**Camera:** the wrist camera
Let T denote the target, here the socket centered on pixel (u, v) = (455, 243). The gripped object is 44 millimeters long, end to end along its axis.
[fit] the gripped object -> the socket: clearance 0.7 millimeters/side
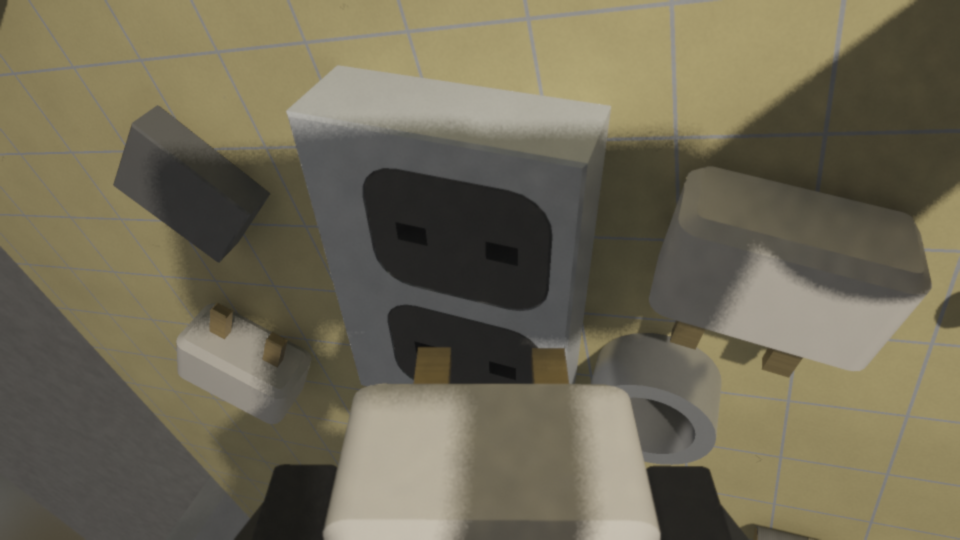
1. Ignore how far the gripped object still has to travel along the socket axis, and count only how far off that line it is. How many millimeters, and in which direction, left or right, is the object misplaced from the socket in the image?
17.1 mm, right
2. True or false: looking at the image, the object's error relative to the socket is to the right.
True
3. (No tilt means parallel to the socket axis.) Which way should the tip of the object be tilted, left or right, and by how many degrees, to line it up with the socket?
Right, 16 degrees
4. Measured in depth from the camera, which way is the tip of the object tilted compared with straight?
Away from the camera
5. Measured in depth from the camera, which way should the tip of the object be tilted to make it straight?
Toward the camera
